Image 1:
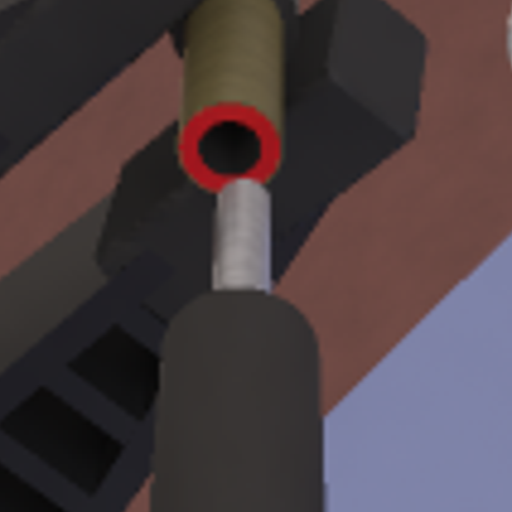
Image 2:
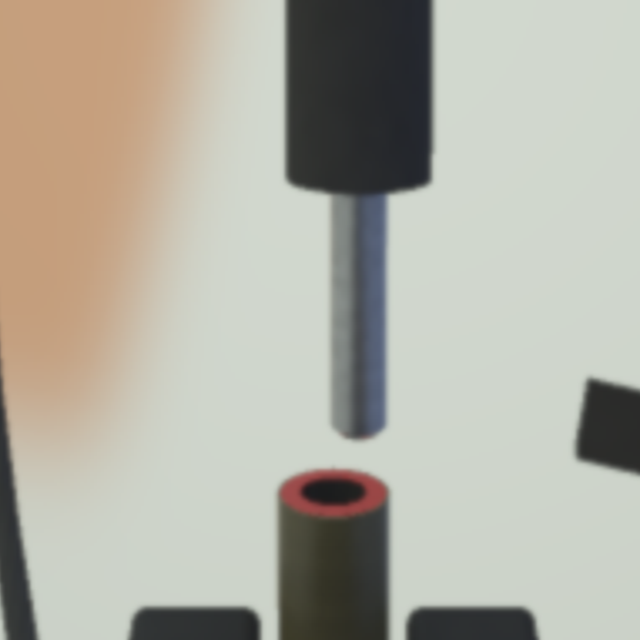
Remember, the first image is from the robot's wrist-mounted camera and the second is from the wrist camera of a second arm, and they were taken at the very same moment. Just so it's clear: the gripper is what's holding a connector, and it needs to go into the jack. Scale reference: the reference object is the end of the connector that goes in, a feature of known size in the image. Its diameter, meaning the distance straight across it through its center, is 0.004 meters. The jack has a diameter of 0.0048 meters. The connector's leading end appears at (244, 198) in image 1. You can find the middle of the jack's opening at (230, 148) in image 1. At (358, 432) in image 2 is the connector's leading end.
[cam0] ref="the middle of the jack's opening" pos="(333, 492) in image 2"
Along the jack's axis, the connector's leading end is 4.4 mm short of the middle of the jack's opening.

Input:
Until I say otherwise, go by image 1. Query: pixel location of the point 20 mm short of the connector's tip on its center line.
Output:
(240, 375)
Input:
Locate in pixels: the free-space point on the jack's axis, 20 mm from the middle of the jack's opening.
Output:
(224, 313)
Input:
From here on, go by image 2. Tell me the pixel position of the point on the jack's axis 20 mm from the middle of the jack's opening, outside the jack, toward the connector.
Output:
(333, 212)
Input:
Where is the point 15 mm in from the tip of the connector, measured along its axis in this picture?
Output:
(359, 221)
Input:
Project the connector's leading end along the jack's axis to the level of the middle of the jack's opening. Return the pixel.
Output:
(358, 494)
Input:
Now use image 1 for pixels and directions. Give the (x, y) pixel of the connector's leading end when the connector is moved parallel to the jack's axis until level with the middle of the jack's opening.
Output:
(244, 165)
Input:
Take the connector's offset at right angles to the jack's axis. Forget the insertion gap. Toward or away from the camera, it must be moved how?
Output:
Toward the camera
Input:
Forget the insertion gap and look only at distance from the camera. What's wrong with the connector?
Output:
Too far from the camera.
